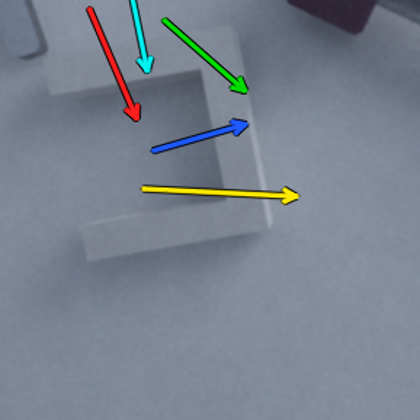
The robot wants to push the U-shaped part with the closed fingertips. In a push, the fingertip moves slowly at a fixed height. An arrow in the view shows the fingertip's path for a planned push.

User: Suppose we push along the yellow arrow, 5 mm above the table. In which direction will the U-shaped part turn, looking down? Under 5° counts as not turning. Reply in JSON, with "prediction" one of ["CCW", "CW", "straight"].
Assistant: {"prediction": "CCW"}
